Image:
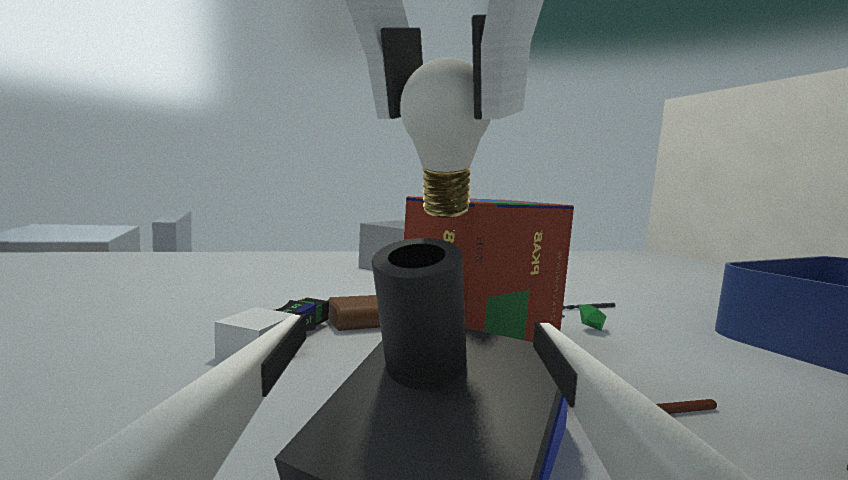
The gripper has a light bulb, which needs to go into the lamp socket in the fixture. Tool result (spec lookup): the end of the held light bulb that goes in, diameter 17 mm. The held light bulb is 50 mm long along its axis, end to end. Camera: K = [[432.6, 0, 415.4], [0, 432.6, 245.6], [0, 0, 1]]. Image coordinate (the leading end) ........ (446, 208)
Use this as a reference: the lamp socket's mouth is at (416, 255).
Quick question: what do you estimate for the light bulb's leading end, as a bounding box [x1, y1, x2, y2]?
[425, 200, 467, 217]
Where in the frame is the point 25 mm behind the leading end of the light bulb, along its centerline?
(446, 140)
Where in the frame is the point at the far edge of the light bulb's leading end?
(445, 200)
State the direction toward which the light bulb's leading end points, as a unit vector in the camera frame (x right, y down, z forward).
[0.04, 0.87, 0.49]
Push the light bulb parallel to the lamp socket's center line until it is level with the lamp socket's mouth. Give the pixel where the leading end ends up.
(447, 223)
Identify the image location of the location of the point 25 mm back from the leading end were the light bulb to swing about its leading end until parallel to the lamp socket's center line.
(442, 138)
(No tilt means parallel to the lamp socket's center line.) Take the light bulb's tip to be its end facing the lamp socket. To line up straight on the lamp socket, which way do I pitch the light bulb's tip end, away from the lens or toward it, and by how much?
Toward the lens, 5°
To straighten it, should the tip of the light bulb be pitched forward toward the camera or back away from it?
The tip should be pitched forward toward the camera.
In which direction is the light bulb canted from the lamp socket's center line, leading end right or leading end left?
left
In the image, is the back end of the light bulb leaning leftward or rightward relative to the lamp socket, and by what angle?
Rightward, 3°
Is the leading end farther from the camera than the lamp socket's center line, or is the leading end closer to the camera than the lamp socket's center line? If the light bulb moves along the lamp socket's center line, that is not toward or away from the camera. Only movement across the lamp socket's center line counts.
farther
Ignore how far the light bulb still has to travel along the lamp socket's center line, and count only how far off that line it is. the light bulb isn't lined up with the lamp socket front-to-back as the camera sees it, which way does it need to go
forward, toward the camera
